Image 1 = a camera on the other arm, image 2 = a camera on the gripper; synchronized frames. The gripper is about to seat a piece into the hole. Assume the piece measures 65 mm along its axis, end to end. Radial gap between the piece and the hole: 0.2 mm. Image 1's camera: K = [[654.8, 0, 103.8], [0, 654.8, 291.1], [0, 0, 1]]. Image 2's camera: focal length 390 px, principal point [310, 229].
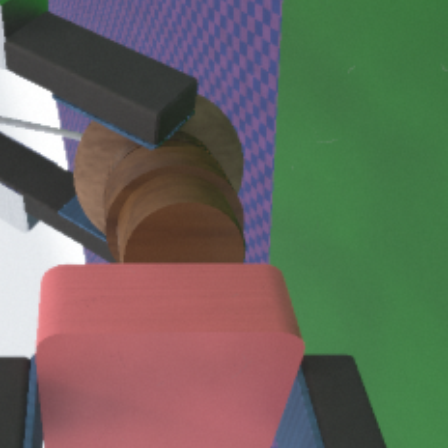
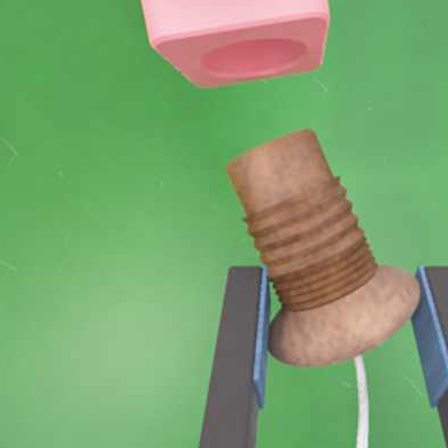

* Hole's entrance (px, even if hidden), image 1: [163, 338]
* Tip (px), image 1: [183, 258]
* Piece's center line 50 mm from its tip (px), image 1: [160, 180]
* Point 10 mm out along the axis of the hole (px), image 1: [160, 303]
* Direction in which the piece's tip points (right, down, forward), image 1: [0.03, 0.51, -0.86]
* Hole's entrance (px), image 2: [254, 60]
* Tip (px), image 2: [269, 148]
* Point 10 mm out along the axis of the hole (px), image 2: [260, 96]
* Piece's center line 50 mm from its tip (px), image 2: [333, 293]
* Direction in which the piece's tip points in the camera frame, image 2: [-0.40, -0.91, -0.11]
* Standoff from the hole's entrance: 24.1 mm
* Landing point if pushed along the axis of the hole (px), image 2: [255, 67]
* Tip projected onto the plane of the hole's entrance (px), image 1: [195, 336]
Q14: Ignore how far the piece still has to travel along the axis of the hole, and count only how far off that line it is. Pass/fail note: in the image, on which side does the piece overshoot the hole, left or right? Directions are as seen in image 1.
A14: Right
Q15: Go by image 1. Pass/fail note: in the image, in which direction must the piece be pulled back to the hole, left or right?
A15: Left
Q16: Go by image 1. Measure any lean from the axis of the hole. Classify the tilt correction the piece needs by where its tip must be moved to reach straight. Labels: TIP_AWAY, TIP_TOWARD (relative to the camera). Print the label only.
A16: TIP_AWAY
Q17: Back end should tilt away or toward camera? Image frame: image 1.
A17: toward
